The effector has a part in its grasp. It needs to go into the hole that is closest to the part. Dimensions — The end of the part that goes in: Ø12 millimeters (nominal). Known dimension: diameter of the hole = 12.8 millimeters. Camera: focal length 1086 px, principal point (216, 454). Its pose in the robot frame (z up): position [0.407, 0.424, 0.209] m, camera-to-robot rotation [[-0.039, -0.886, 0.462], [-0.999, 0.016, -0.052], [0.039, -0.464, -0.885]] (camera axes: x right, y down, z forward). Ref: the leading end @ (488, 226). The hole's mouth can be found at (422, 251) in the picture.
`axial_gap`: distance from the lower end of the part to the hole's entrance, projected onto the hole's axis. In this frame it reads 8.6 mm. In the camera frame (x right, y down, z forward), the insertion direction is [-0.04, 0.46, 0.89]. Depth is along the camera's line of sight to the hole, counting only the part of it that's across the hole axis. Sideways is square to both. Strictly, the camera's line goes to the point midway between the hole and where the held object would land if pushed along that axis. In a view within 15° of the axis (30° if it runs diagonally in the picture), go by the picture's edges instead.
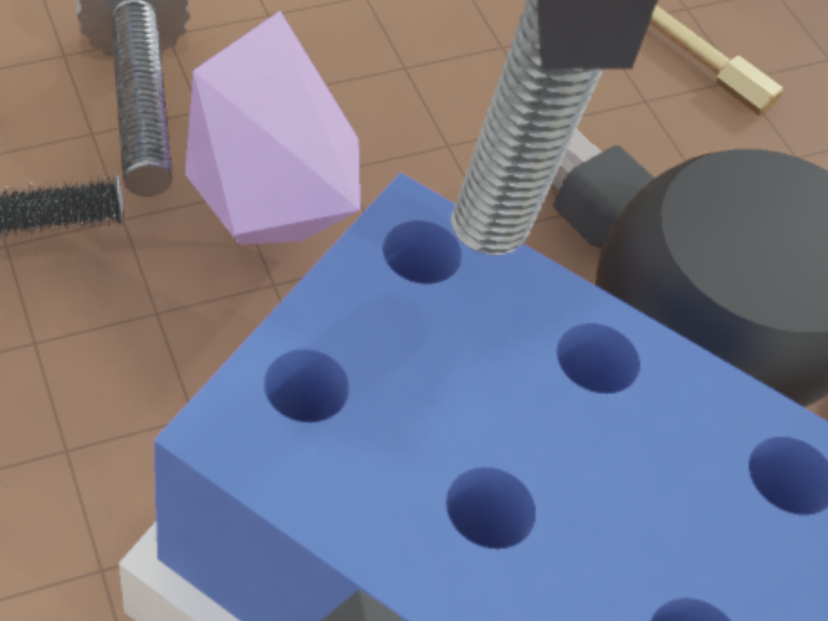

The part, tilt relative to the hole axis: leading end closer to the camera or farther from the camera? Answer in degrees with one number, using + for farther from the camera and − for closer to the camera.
0

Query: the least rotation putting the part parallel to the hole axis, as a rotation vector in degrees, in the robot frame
[0, 0, 0]

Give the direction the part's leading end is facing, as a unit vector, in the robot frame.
[0.00, 0.00, -1.00]
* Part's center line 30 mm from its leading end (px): (549, 74)
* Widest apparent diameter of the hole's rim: 80 px
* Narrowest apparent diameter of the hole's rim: 62 px
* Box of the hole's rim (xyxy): [382, 220, 461, 284]
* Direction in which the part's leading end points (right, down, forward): [-0.04, 0.46, 0.89]
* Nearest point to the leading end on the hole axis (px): (433, 216)
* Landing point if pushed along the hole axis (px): (474, 261)
